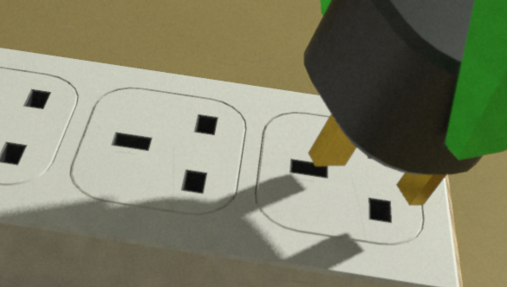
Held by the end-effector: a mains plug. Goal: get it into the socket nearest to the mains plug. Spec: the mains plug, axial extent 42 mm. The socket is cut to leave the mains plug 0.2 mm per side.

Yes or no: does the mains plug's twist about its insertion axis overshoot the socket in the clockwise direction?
No
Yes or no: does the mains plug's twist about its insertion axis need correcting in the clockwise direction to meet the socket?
Yes
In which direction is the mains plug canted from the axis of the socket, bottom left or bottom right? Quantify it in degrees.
14° left
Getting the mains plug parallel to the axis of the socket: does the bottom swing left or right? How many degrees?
14° right
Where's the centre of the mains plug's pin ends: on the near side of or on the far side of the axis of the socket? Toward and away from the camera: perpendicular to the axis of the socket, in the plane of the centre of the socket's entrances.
Near side
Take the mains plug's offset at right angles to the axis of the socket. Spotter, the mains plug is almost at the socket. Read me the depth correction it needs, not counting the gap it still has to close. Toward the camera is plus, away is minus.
-9 mm
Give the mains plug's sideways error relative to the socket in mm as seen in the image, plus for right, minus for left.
+2 mm
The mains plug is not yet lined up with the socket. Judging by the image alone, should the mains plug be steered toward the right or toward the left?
Toward the left
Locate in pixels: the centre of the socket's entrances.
(339, 173)
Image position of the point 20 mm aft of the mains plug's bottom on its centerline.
(396, 93)
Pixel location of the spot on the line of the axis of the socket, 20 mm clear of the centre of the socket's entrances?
(357, 106)
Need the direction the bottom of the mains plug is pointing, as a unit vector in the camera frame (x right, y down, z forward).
[-0.33, 0.67, 0.67]
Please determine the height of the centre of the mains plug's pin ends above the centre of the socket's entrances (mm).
12
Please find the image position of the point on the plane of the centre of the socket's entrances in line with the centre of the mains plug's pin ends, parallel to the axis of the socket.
(341, 199)
